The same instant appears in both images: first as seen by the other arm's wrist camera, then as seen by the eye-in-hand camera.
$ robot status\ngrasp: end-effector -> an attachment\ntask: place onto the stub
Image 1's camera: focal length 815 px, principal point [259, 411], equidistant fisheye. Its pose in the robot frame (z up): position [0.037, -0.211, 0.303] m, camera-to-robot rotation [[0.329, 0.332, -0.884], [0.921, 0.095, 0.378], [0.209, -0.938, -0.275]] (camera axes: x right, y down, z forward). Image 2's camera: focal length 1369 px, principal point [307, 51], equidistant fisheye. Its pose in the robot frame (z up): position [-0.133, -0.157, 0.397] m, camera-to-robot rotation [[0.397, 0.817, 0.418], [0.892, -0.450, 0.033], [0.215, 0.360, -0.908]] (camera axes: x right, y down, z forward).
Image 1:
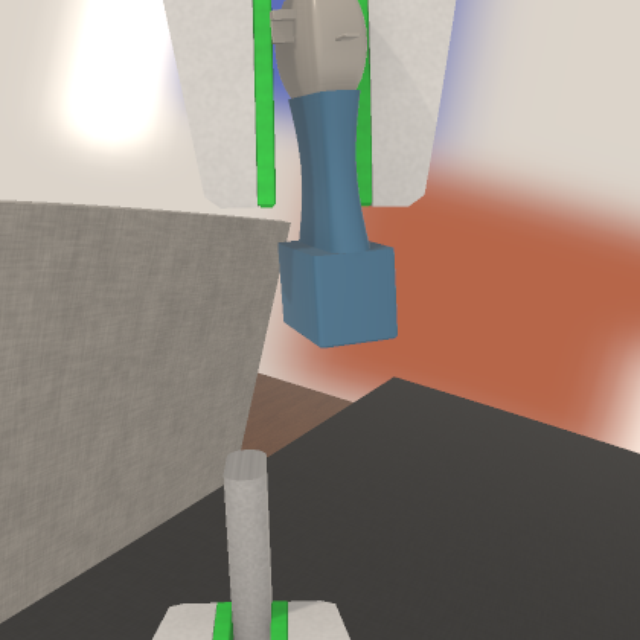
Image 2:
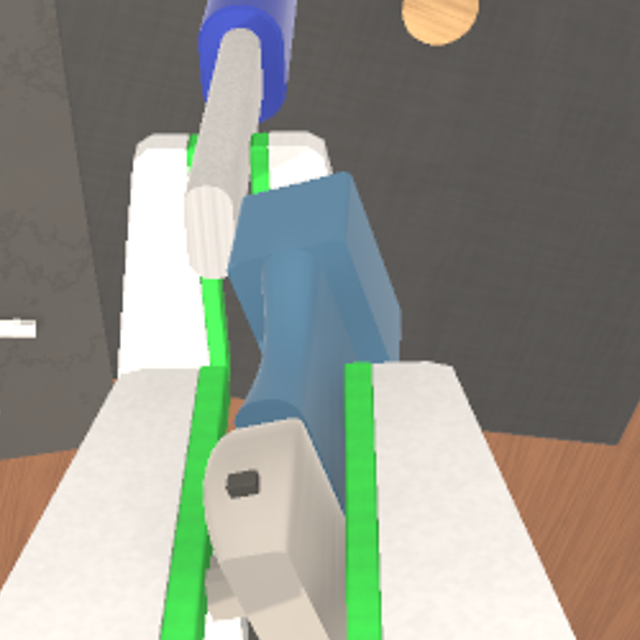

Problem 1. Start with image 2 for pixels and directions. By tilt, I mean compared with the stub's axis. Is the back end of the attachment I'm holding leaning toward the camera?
No.
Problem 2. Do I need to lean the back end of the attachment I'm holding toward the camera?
Yes.
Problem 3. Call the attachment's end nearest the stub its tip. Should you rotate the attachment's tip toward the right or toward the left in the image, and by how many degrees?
Toward the left, 2°
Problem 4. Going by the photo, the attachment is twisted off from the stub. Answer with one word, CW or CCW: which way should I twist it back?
CW
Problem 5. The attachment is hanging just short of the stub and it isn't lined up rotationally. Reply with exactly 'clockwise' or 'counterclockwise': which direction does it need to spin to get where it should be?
clockwise
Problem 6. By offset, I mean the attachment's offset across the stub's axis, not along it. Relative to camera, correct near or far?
Far
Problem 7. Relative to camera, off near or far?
Near
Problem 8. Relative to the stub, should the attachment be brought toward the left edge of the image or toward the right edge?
It should be brought toward the left edge.
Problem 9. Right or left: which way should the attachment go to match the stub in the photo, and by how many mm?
Left, 11.8 mm
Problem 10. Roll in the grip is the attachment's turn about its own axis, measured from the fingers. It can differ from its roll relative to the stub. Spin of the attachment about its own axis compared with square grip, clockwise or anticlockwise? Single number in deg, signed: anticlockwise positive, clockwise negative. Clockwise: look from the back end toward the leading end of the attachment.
16
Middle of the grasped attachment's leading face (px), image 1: [337, 330]
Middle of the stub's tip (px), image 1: [245, 464]
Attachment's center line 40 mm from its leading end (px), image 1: [317, 35]
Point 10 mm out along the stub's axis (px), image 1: [241, 392]
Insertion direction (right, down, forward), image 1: [0.04, 0.96, 0.28]
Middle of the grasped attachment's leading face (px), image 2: [322, 256]
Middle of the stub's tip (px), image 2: [209, 233]
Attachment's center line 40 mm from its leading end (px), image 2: [289, 557]
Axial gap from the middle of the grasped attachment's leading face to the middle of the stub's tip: 16.6 mm
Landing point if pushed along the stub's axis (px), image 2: [326, 175]
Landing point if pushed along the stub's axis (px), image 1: [339, 444]
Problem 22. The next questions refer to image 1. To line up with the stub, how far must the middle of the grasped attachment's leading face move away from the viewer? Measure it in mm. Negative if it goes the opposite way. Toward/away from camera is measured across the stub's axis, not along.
-6.9
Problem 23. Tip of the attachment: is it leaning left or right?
Right.
